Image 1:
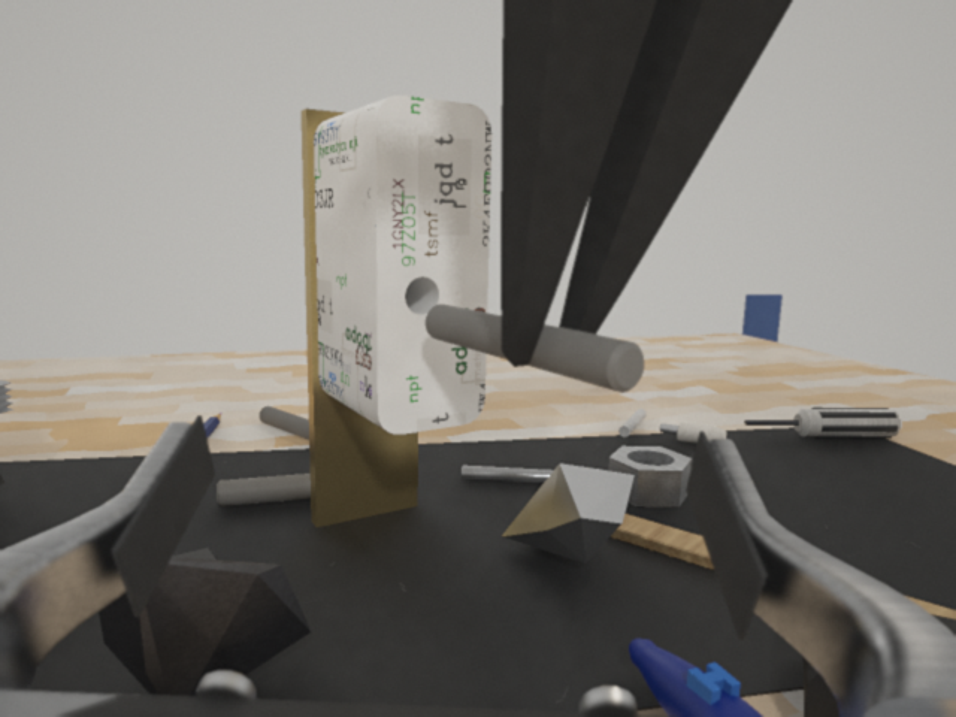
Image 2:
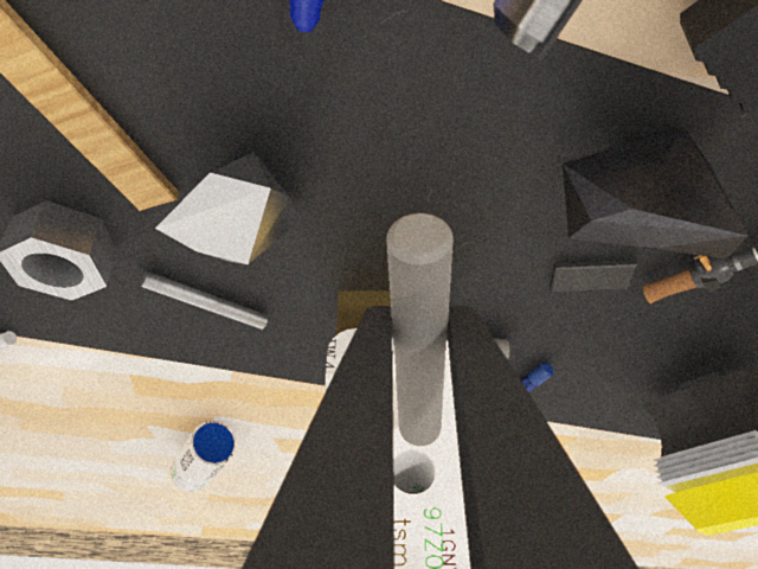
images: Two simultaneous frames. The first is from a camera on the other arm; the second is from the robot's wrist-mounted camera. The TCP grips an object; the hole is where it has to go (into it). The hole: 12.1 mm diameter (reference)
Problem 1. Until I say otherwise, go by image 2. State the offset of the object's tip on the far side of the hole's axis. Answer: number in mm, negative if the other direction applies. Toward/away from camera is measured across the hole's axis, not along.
6

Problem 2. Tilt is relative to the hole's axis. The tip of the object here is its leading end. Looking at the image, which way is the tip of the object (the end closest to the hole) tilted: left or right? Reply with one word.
right

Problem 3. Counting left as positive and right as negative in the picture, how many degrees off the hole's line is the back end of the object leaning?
2°
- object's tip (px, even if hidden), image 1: (438, 321)
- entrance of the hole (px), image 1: (422, 295)
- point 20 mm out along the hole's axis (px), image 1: (454, 302)
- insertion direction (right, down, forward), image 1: [-0.51, -0.17, 0.84]
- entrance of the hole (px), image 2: (412, 471)
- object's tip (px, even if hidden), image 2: (420, 428)
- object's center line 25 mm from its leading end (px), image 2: (420, 382)
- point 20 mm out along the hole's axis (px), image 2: (415, 442)
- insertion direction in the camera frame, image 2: [0.01, 0.58, 0.82]
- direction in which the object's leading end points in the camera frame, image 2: [0.05, 0.58, 0.81]
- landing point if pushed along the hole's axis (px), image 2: (418, 449)
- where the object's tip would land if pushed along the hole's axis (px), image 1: (417, 315)

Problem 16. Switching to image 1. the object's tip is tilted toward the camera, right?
yes

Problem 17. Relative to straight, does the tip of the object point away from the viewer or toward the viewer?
toward
